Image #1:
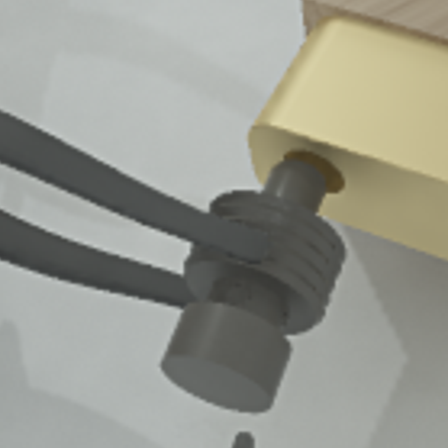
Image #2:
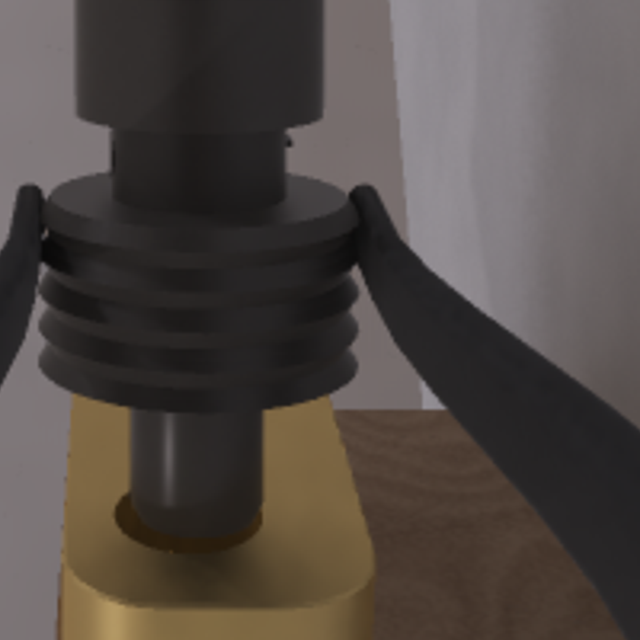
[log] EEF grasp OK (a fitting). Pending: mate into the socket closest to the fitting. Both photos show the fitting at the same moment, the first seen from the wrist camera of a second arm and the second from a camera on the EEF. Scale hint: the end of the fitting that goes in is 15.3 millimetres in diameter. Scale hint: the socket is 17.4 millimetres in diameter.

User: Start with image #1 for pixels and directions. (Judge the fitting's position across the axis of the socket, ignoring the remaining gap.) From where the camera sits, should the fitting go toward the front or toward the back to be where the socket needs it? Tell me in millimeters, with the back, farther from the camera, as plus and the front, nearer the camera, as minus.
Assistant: -1.8 mm
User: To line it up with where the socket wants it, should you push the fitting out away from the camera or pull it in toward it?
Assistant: Pull in
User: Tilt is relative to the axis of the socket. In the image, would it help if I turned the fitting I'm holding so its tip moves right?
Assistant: Yes
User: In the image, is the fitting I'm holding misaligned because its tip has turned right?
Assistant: No
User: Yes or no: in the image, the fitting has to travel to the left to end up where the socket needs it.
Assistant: No
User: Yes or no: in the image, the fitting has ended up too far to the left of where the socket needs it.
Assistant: Yes
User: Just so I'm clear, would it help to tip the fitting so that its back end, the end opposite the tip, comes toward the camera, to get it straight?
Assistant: No
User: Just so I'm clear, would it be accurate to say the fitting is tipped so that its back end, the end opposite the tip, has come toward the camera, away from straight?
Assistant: Yes
